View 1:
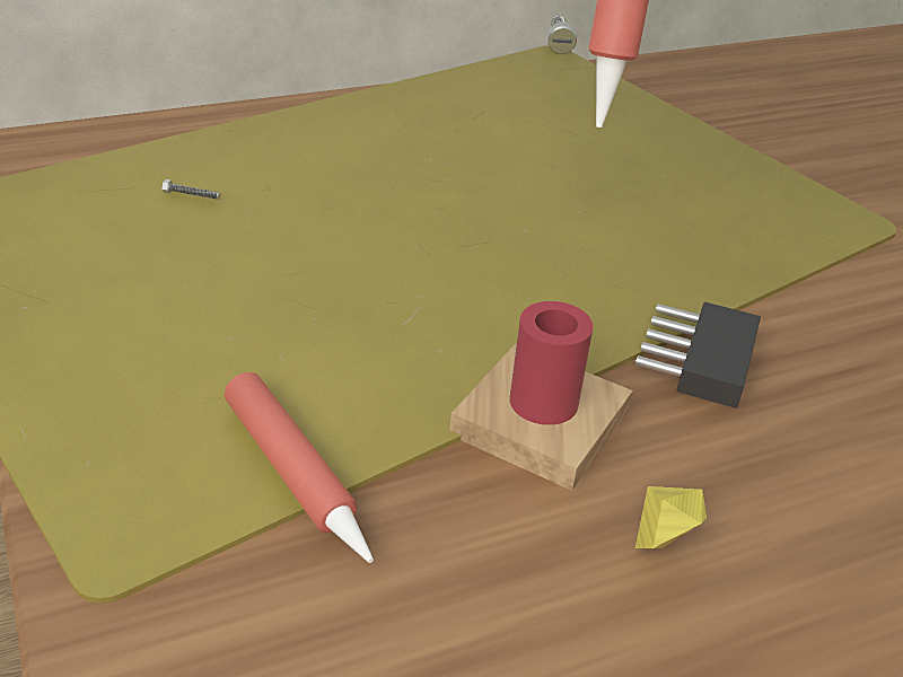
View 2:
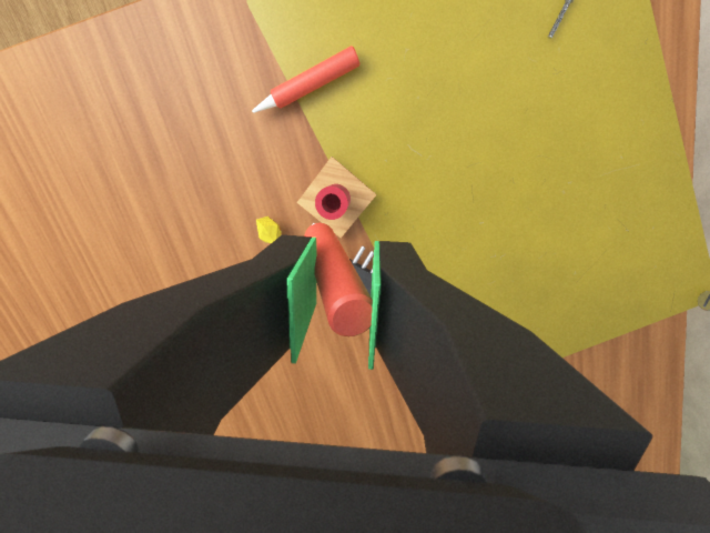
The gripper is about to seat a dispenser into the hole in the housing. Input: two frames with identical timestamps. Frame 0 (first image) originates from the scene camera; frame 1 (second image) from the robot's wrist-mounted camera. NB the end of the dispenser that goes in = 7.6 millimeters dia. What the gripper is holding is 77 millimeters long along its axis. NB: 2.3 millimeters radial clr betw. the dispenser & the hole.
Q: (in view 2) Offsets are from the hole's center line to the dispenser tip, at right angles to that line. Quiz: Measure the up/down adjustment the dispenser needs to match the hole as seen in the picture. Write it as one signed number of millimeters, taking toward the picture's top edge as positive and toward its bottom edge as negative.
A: +2.8 mm

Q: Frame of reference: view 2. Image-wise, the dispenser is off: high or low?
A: Low
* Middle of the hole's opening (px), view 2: (331, 203)

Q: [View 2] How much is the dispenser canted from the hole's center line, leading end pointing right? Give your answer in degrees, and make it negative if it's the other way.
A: -16

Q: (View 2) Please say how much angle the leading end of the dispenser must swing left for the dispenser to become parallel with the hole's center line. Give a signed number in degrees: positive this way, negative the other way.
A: -16
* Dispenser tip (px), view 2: (314, 224)
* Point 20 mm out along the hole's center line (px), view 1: (565, 264)
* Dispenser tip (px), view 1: (599, 126)
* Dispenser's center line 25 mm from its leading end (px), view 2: (322, 243)

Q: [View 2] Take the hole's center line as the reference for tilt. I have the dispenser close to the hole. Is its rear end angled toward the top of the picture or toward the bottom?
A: Bottom

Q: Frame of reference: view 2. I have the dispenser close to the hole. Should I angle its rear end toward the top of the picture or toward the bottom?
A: Top
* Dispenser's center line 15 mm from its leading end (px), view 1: (610, 65)
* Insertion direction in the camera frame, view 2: [0.05, -0.30, 0.95]
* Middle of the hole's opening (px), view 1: (556, 322)
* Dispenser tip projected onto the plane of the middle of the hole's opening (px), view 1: (566, 322)
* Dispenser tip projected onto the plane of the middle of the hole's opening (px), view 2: (330, 207)

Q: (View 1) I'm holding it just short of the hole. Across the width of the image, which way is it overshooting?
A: To the right.

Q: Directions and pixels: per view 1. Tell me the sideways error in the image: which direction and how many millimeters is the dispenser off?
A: Right, 2.8 mm
